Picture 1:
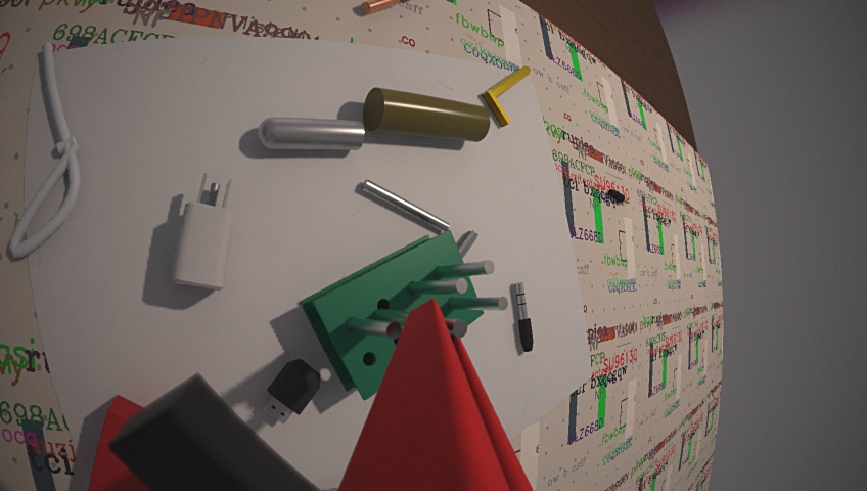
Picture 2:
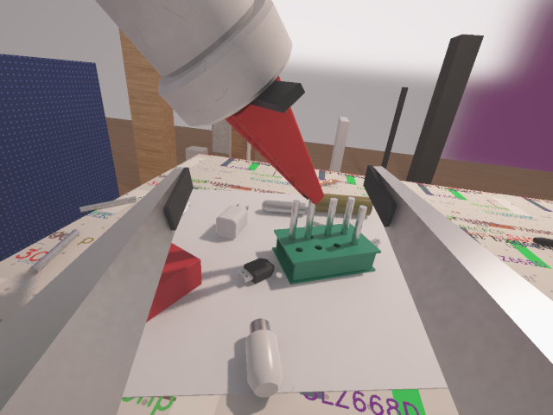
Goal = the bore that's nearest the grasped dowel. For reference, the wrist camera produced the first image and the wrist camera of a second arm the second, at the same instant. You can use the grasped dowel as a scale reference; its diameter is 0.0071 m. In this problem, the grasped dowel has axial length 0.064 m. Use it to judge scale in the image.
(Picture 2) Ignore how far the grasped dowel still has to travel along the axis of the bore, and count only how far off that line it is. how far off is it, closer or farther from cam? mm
closer, 5 mm

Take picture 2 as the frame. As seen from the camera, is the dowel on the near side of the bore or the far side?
near

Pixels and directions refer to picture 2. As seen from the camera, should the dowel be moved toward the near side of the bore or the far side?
far

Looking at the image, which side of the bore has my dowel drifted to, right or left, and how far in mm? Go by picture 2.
Left, 2 mm

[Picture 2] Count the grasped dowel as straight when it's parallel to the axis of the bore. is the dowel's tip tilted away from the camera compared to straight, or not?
yes

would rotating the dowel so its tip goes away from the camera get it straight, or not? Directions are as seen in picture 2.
no
